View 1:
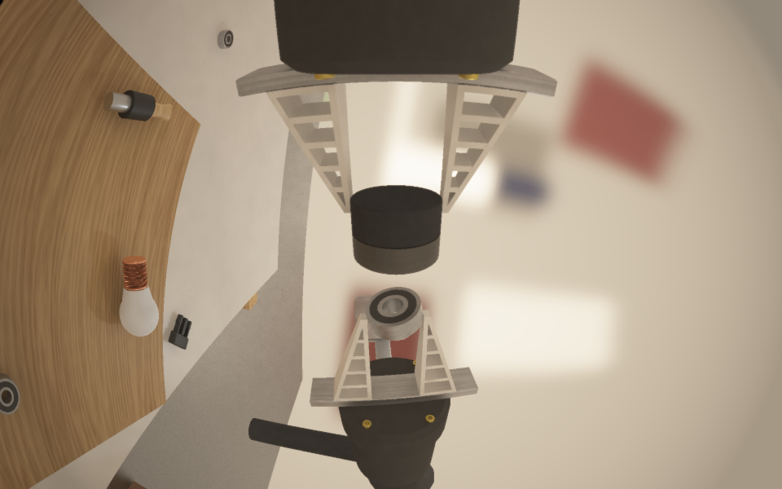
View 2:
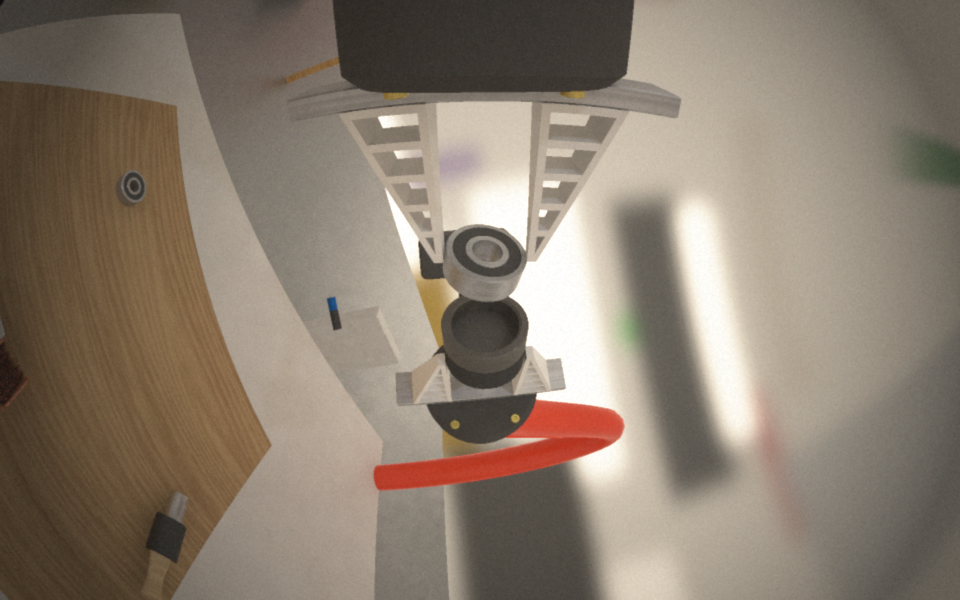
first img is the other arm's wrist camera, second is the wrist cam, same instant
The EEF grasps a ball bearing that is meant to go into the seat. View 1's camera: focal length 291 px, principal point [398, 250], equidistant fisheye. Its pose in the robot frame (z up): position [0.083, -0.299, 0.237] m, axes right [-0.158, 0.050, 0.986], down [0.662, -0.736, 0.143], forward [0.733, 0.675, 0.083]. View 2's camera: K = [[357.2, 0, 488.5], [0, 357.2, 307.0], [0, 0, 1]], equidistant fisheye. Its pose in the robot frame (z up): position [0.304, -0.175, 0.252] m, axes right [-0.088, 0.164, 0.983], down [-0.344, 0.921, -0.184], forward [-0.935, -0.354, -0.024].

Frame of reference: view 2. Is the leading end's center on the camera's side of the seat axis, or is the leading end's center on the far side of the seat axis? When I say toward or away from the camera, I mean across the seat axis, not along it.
camera's side
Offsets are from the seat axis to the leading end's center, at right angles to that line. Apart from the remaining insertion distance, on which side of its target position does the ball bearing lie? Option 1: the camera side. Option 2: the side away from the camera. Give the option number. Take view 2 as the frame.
1
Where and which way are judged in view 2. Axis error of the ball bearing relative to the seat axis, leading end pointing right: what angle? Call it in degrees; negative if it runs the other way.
-11
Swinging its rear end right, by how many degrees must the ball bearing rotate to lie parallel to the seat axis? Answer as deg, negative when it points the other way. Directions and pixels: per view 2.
-11
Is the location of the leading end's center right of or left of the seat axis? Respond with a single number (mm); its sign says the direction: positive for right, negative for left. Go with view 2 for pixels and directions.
-1.5
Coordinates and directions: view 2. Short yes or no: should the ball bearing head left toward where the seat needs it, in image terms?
No
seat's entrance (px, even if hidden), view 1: [396, 252]
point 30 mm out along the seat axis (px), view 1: [396, 310]
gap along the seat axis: 27.8 mm
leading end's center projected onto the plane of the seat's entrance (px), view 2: [481, 323]
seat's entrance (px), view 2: [485, 321]
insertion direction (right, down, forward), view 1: [0.00, -0.89, -0.46]
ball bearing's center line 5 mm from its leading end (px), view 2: [484, 260]
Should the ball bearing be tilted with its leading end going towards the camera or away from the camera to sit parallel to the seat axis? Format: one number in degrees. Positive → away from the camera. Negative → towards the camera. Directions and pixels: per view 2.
-4
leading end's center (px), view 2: [481, 270]
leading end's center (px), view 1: [392, 305]
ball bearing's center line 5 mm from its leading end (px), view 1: [394, 313]
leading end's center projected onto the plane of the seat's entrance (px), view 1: [392, 252]
